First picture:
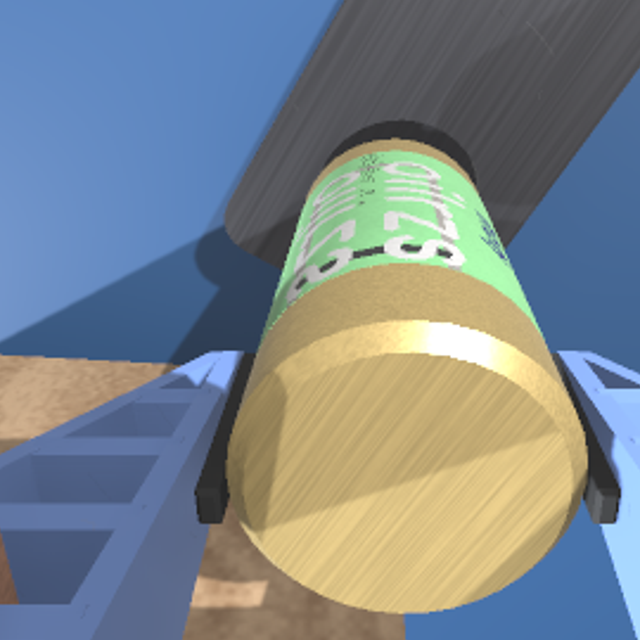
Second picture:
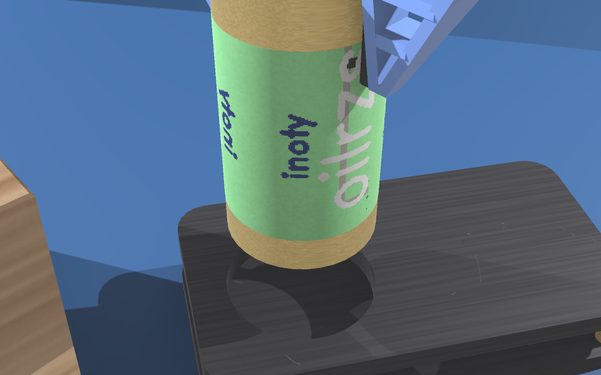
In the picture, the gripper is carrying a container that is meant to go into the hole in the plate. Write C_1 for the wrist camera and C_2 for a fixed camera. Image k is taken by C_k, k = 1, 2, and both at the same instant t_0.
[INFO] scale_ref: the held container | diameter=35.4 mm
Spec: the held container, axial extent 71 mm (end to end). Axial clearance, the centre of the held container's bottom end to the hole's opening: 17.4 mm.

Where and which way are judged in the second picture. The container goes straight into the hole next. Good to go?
Not yet. Move the container 2.8 mm toward the viewer. Then guide it straight in.
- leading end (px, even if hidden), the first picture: (392, 223)
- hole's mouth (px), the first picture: (398, 202)
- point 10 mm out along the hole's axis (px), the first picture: (401, 218)
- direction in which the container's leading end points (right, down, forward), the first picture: [0.00, -0.35, 0.94]
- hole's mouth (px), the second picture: (301, 279)
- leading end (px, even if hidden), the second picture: (301, 222)
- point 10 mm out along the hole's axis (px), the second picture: (302, 252)
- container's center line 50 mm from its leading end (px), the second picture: (302, 37)
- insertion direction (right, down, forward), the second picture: [-0.03, 0.75, 0.66]
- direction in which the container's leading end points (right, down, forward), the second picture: [0.00, 0.77, 0.64]
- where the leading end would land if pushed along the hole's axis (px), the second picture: (299, 271)
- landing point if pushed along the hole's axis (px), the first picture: (388, 195)
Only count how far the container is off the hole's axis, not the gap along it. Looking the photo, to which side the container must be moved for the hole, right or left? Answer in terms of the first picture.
Right
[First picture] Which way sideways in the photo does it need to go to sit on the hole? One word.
right
